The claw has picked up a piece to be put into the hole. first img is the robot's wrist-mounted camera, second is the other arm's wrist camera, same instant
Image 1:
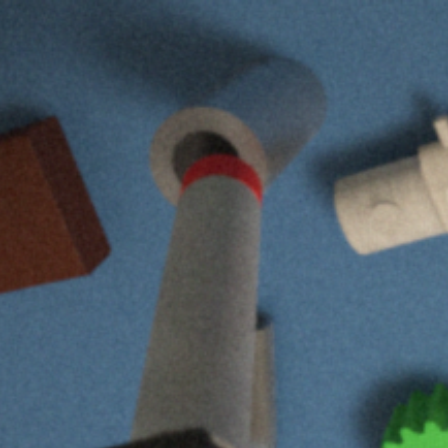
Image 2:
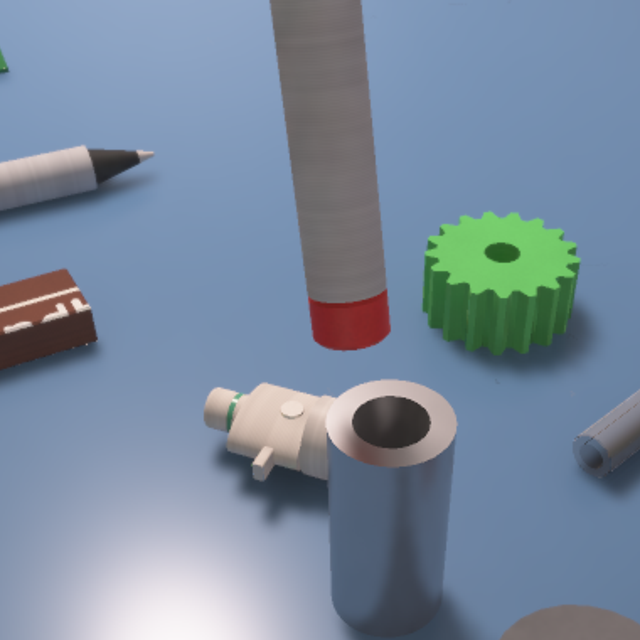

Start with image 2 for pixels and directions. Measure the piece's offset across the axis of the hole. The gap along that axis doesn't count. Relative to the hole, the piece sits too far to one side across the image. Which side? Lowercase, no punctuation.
left
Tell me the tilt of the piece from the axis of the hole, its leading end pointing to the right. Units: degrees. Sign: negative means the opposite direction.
6
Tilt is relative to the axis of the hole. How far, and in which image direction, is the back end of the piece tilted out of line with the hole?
6° to the left
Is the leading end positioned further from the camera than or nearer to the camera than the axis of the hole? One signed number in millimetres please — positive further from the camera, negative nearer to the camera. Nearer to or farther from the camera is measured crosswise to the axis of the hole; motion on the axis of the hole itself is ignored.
5.4
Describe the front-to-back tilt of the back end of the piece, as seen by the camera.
Leaning away from the camera
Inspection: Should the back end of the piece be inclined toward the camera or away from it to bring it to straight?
The back end should be inclined 16° toward the camera.
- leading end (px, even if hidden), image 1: (222, 187)
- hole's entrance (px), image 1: (206, 165)
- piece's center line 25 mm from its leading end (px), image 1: (212, 257)
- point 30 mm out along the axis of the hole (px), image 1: (147, 219)
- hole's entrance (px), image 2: (391, 421)
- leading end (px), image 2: (352, 337)
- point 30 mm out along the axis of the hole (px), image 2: (395, 294)
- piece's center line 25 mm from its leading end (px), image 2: (337, 206)
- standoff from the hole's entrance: 16.4 mm
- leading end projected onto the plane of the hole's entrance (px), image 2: (352, 403)
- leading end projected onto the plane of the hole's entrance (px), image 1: (249, 160)
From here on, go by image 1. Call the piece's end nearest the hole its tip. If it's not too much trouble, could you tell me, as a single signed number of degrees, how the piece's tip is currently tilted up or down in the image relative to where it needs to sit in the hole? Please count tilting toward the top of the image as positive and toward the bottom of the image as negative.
+6°
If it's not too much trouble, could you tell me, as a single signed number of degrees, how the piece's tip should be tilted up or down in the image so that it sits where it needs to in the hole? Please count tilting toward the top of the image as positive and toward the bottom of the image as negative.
-6°
